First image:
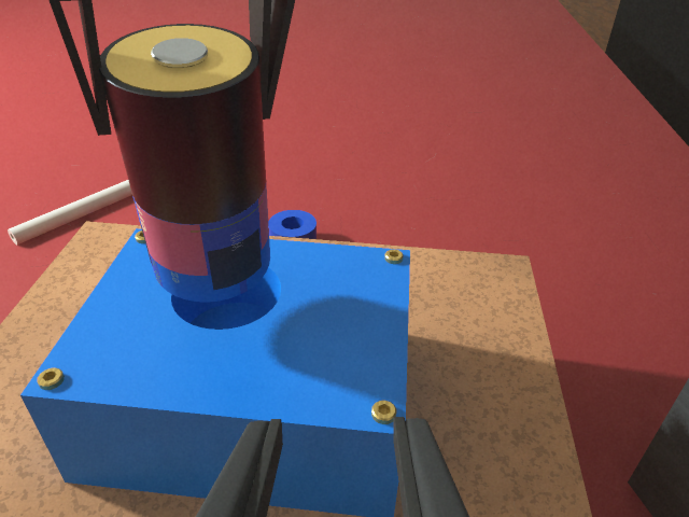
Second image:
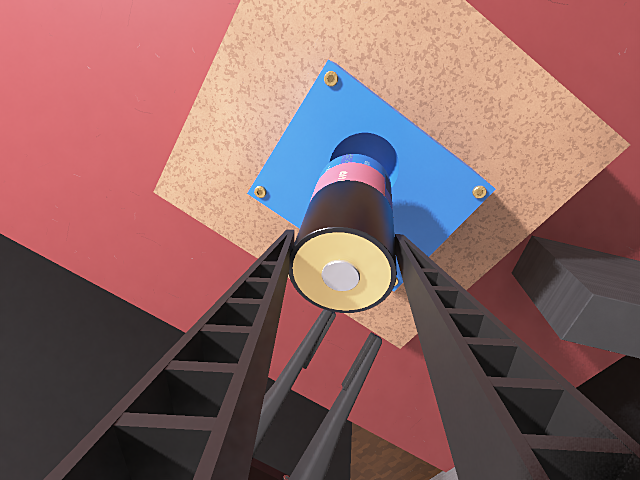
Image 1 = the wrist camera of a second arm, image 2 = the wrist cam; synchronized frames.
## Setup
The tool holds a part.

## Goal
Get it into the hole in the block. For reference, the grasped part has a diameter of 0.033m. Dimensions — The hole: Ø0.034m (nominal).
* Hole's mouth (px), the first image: [226, 291]
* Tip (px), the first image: [212, 259]
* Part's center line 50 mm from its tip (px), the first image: [187, 102]
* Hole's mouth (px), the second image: [363, 168]
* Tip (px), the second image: [353, 189]
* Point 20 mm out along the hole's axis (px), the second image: [363, 179]
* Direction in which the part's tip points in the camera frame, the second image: [0.15, -0.54, 0.83]
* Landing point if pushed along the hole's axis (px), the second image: [354, 178]
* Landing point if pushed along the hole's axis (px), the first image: [219, 304]
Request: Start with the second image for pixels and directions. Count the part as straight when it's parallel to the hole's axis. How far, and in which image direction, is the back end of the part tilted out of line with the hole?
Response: 2° to the left
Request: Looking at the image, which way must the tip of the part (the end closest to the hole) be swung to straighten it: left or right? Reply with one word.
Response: left
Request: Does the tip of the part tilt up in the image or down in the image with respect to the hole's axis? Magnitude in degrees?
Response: Up, 7°
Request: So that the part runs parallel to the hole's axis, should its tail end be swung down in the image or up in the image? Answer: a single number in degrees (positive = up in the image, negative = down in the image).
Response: 7
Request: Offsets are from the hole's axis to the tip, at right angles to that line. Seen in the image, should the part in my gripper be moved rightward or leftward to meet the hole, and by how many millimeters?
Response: Rightward, 4.0 mm
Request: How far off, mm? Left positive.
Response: 4.0 mm
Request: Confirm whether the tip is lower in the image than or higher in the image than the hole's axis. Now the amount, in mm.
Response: Lower, 5.1 mm
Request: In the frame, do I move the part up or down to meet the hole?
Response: up
